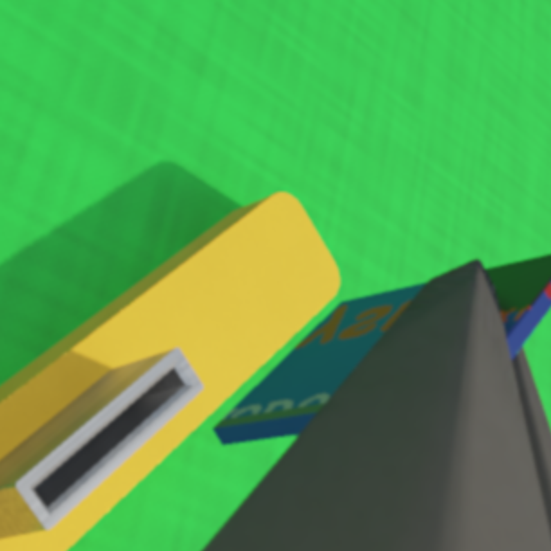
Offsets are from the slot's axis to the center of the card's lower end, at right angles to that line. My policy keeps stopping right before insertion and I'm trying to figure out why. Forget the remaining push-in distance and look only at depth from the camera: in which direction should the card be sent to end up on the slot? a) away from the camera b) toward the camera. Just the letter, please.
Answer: b
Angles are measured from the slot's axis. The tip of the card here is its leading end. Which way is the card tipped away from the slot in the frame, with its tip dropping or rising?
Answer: rising
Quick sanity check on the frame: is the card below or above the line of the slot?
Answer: Above
